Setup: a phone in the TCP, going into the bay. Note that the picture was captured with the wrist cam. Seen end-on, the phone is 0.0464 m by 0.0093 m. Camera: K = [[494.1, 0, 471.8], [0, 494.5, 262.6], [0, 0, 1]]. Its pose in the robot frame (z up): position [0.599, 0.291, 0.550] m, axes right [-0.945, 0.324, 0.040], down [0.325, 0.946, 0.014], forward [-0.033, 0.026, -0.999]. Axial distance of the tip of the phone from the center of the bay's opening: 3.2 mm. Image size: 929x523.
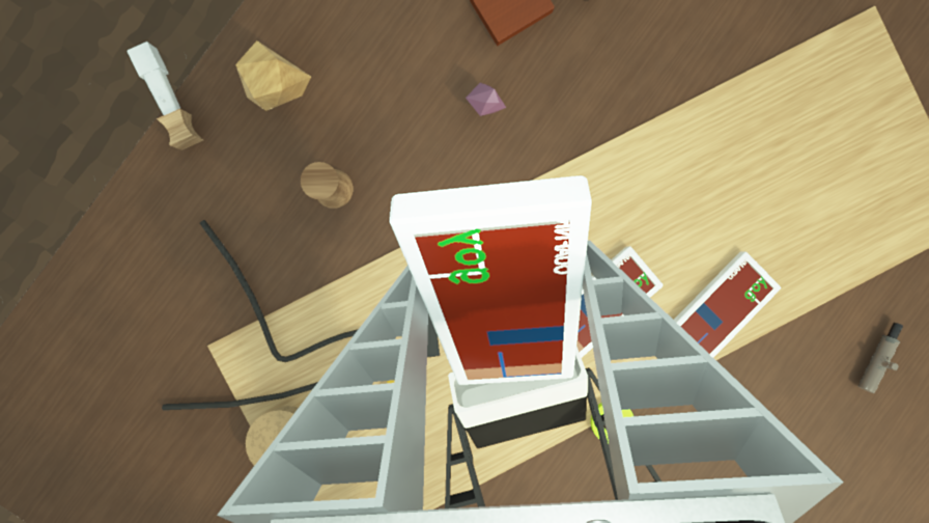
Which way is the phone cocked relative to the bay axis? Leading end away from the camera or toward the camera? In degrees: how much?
away, 3°

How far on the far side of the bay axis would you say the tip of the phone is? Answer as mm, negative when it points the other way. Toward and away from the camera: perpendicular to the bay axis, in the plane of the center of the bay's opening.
0.9

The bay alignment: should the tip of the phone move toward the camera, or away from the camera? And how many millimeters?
toward, 0.9 mm

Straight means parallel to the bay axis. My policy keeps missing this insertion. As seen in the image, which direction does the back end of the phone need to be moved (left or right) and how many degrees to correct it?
Left, 2 degrees

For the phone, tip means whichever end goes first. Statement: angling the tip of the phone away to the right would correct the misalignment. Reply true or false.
true

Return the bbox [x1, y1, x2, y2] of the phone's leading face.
[459, 358, 570, 383]

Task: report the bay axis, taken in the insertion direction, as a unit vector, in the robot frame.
[0.00, 0.63, -0.78]

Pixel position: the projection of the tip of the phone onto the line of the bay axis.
(515, 372)

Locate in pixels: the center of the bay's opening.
(516, 376)

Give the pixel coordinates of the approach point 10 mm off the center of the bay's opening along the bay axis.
(513, 365)

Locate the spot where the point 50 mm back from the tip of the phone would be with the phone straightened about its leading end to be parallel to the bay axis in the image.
(497, 307)

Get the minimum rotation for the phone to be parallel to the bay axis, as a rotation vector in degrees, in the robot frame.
[3, 1, 1]

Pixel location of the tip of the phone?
(514, 371)

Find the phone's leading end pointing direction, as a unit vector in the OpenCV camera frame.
[0.13, 0.56, 0.82]

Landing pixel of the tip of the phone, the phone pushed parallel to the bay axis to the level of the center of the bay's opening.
(515, 374)

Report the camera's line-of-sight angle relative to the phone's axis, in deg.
22°

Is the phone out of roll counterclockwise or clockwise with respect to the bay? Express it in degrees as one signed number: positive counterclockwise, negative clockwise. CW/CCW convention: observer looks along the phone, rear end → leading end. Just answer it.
-11
